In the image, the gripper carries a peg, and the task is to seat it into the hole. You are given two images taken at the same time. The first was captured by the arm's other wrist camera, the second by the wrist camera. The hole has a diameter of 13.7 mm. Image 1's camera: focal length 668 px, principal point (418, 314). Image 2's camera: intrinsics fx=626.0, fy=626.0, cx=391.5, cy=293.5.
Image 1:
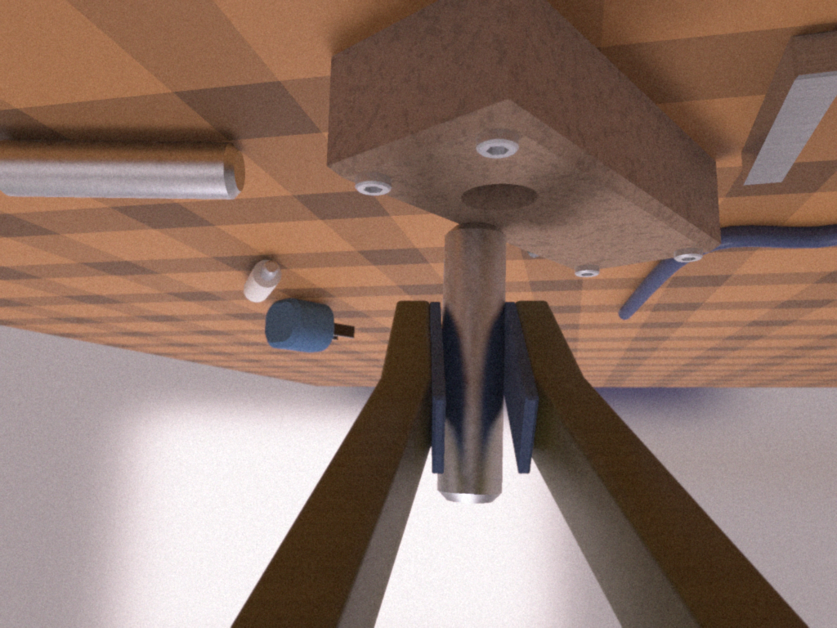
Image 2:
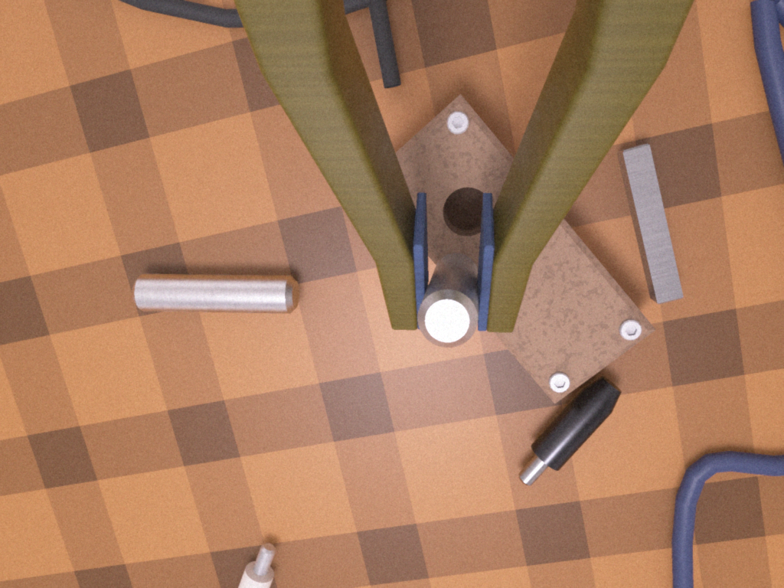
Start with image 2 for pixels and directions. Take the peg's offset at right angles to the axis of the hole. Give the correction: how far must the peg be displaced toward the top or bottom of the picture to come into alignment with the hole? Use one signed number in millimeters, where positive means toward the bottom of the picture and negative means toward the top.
-17.5 mm
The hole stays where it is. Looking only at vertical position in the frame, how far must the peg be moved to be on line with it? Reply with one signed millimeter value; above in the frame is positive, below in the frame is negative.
+17.5 mm
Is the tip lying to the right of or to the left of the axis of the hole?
Left
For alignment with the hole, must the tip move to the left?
No
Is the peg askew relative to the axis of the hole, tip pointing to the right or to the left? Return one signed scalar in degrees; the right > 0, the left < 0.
+1
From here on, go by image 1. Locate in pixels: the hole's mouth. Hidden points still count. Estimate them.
(499, 197)
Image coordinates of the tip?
(475, 228)
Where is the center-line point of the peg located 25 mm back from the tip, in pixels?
(472, 351)
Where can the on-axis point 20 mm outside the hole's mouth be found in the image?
(499, 309)
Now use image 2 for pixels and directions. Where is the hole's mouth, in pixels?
(467, 211)
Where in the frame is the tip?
(456, 273)
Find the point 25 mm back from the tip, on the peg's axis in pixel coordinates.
(452, 291)
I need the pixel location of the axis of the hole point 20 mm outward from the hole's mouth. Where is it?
(467, 217)
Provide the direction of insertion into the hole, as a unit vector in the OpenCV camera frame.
[0.12, -0.20, 0.97]
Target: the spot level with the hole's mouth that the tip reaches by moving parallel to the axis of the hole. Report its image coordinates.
(456, 273)
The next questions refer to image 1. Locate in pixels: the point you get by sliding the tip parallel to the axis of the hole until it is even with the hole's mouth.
(475, 227)
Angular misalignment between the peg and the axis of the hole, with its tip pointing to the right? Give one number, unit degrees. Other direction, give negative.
+1
